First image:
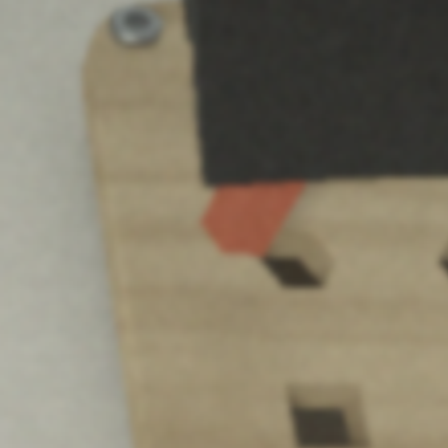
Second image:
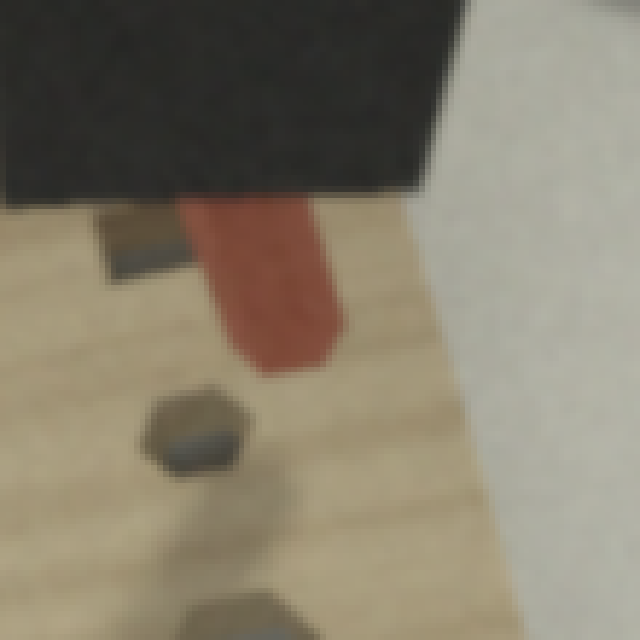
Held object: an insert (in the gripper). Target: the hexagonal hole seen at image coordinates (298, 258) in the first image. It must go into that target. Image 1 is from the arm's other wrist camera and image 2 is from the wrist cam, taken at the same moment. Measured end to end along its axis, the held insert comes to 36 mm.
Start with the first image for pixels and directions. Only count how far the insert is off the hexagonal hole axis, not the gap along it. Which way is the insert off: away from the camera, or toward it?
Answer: toward
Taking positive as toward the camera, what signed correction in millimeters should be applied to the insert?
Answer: -5 mm
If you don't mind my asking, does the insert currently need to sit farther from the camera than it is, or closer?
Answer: farther
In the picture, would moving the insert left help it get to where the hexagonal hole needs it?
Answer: No
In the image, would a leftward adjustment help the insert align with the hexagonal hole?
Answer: No
